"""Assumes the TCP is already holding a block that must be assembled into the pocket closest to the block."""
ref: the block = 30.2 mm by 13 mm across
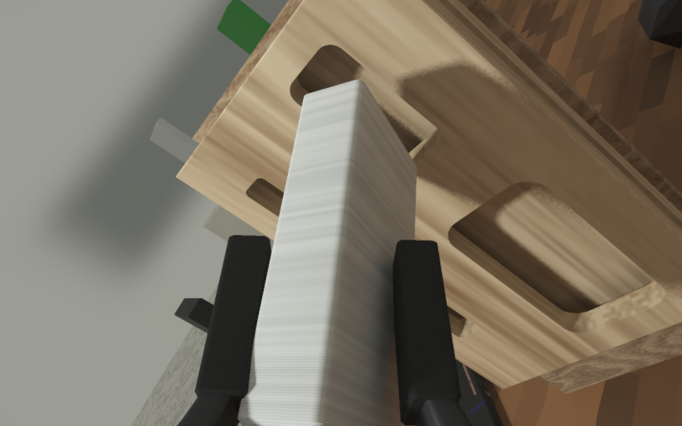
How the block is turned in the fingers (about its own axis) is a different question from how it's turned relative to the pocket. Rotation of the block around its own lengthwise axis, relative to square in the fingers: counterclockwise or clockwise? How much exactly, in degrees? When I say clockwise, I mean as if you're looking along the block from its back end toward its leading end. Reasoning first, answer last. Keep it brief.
Across its leading end, its midline runs from (341, 137) to (389, 126)
Square in the fingers, that would run from (338, 129) to (391, 134)
So it's rolled about 29° counterclockwise
=> Counterclockwise, 29 deg
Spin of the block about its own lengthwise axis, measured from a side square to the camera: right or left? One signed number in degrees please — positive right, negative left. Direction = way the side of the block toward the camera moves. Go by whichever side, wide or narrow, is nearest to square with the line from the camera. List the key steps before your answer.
Across its leading end, its midline runs from (341, 137) to (389, 126)
Square to the camera, that would run from (338, 129) to (391, 134)
So it's rolled about 29° left
=> -29
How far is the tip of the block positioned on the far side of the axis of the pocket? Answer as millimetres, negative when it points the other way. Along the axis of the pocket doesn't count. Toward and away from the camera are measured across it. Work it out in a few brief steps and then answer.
Leading end at (365, 132), pocket at (365, 114)
Gap along the axis ≈ 10.7 mm
Pushed straight in, it lands at (371, 107)
Its miss has a component of 8.9 px towards the camera
Scale that way ≈ 3.8 px/mm
Offset = 8.9 / 3.8 = 2.3 mm
=> -2.3
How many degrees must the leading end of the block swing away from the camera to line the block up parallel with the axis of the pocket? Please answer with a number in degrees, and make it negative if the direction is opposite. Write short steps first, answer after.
If it were straight, the block would be seen about 33° from end-on
It's seen about 51° from end-on
Its back end leans 51 - 33 = 18° away from the camera, so its leading end points towards the camera
=> 18
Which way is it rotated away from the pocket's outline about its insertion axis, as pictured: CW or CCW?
CW
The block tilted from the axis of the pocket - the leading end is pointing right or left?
Left
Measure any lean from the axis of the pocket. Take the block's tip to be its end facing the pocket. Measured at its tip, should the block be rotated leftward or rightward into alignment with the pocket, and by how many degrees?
Rightward, 7°
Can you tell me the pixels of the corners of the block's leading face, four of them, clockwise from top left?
(308, 94), (359, 79), (413, 164), (369, 173)
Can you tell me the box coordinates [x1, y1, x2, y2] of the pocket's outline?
[283, 37, 447, 178]
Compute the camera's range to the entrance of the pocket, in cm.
11.1 cm
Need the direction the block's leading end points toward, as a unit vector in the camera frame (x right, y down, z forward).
[0.10, -0.84, 0.54]
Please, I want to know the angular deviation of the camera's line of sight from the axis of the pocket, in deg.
31 deg
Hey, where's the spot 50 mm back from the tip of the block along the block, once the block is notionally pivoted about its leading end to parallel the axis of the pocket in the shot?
(311, 336)
